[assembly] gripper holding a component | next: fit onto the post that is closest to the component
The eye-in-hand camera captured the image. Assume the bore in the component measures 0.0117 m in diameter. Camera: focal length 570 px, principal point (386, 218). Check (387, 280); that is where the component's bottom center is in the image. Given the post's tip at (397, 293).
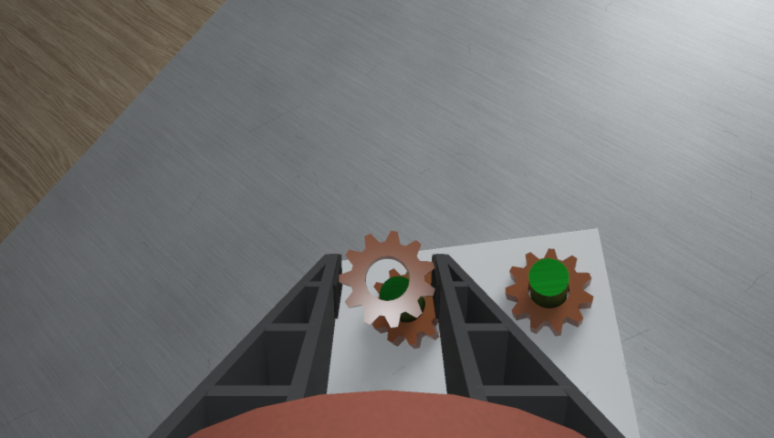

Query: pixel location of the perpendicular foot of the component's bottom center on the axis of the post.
(387, 283)
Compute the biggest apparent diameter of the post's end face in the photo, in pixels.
37 px
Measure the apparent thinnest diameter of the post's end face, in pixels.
35 px
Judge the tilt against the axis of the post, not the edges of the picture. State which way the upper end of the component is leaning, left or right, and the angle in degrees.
Right, 14.2 degrees
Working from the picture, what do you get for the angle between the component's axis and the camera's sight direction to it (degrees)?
3.9°
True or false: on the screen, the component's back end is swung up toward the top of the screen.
False
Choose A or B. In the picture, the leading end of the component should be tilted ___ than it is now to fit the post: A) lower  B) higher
A
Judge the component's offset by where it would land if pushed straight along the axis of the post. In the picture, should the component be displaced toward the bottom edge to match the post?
Yes
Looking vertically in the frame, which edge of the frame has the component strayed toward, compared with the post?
The top edge
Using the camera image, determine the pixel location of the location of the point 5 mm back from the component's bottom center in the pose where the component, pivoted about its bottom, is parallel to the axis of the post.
(382, 275)
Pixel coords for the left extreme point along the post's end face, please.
(379, 294)
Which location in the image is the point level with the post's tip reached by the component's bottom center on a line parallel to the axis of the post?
(397, 291)
